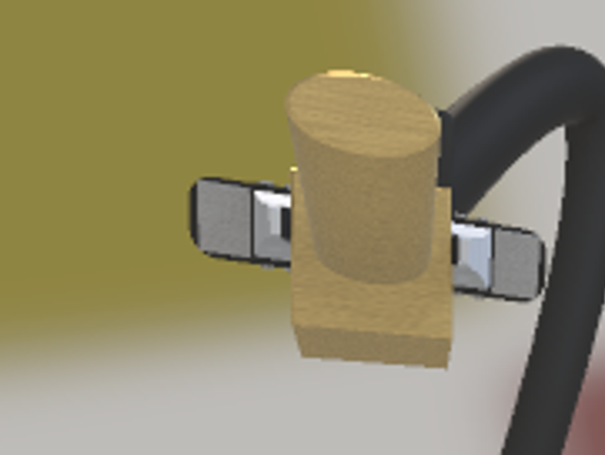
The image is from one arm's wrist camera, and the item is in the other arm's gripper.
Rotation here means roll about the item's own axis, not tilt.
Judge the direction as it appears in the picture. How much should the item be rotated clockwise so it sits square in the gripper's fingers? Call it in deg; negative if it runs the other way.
2
